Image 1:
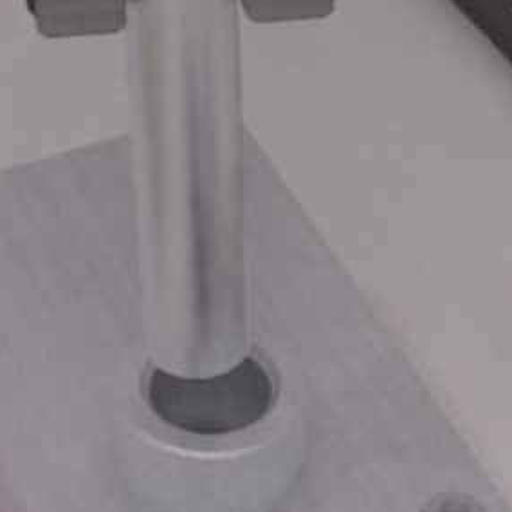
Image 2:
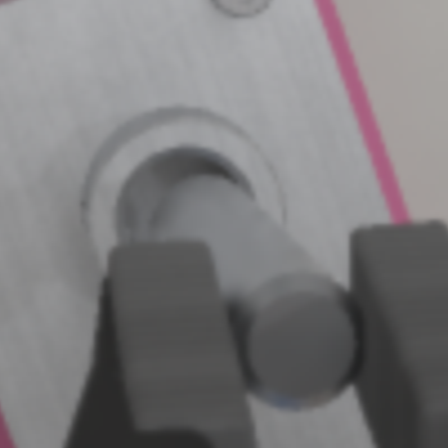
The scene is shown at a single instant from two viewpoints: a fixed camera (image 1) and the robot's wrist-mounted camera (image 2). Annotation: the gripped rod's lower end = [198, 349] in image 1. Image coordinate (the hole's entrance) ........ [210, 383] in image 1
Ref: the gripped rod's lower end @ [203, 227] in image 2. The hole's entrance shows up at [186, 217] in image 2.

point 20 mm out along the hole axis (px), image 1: [212, 208]
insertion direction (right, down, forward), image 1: [0.01, 0.77, 0.64]
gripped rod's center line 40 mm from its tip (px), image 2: [283, 323]
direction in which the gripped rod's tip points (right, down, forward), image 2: [-0.05, -0.12, 0.99]
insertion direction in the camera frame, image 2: [0.00, -0.13, 0.99]
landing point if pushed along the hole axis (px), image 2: [199, 220]
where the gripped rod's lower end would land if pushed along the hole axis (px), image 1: [198, 381]
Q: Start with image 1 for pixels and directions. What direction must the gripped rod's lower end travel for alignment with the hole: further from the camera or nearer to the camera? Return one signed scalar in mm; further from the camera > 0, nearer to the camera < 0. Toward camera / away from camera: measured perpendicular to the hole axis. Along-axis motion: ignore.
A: -0.1
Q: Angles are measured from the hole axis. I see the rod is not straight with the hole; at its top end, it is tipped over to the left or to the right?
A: It is tipped to the left.
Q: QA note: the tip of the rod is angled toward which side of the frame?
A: Right
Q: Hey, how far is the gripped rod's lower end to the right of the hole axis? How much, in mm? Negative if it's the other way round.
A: -1.1
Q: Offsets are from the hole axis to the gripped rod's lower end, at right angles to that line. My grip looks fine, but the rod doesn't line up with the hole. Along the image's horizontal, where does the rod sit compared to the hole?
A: To the left of it.
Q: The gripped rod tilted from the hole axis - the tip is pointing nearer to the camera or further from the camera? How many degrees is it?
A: 0 degrees
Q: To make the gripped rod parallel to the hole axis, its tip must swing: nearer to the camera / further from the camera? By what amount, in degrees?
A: 0 degrees
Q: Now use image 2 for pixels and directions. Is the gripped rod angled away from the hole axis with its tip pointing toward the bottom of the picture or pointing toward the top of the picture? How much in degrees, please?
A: 0 degrees
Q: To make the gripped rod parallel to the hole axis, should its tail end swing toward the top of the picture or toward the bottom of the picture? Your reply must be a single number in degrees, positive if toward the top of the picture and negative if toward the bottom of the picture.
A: 0
